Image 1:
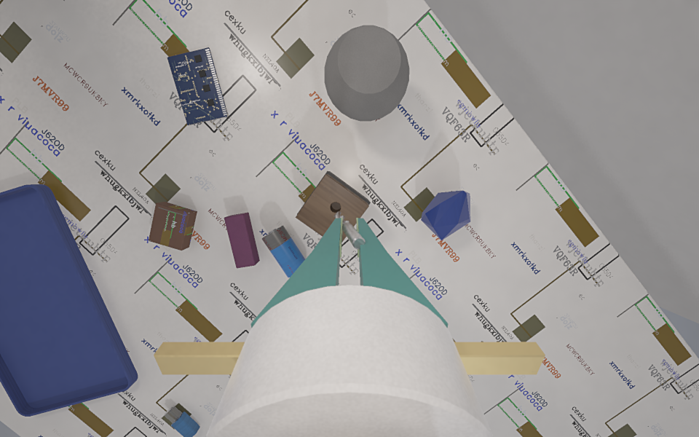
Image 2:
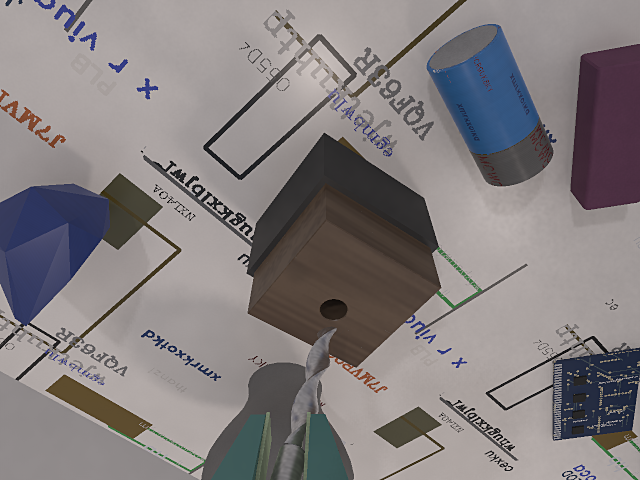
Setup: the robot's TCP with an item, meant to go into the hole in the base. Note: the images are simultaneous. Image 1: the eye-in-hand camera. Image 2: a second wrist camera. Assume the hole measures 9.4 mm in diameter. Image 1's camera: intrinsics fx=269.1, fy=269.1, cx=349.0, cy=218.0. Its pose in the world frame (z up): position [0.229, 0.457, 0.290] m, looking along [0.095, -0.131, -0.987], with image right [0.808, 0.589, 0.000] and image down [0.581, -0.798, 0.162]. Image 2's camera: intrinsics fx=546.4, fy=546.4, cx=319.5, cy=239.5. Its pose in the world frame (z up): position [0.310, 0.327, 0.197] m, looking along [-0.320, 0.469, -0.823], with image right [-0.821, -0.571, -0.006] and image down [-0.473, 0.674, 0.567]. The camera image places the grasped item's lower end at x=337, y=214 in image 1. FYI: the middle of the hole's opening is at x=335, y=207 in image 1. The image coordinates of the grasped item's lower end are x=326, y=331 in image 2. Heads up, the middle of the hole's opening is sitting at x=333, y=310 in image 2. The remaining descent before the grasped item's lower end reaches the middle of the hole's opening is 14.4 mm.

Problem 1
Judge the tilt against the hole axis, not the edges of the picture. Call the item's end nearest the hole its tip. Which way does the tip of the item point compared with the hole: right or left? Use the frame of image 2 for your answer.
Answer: Right
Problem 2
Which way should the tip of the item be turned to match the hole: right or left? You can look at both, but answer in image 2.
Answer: Left
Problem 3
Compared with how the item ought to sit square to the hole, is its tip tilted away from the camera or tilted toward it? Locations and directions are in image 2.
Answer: Away from the camera
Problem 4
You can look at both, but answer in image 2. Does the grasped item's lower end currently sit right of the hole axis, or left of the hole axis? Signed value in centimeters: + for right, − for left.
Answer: -0.23
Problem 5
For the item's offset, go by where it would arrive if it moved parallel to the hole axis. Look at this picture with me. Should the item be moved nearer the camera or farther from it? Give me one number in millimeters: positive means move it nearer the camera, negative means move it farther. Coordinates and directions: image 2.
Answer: -4.1 mm
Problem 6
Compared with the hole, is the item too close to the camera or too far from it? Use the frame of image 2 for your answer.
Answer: Too close
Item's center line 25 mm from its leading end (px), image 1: x=342, y=221
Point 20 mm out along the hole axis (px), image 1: x=334, y=210
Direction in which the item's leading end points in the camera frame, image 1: [-0.19, -0.21, 0.96]
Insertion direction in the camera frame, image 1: [0.00, -0.16, 0.99]
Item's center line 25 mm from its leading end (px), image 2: x=310, y=391
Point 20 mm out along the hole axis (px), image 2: x=334, y=353
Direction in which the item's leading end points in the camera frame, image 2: [0.19, -0.52, 0.83]
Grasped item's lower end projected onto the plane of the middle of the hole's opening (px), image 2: x=326, y=301
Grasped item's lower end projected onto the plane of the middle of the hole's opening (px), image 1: x=338, y=212
